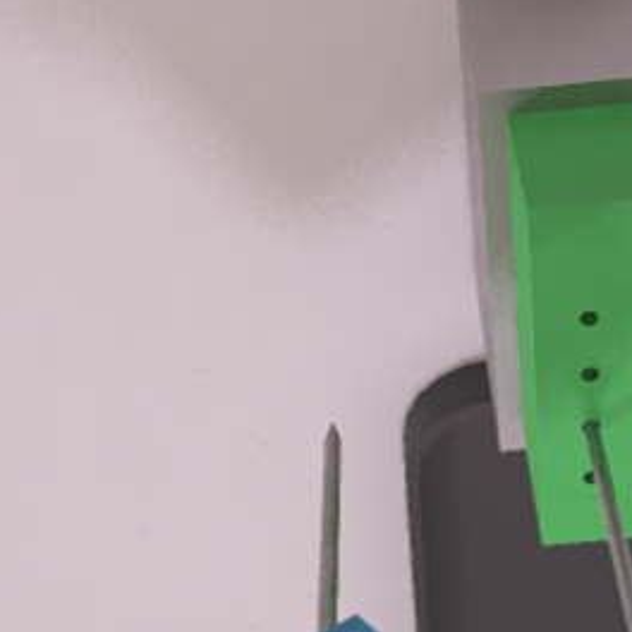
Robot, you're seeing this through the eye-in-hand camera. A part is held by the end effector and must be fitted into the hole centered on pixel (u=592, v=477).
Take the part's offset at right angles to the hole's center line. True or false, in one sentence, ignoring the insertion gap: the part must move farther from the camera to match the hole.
True, it must move farther from the camera.
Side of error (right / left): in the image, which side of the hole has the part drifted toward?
Left
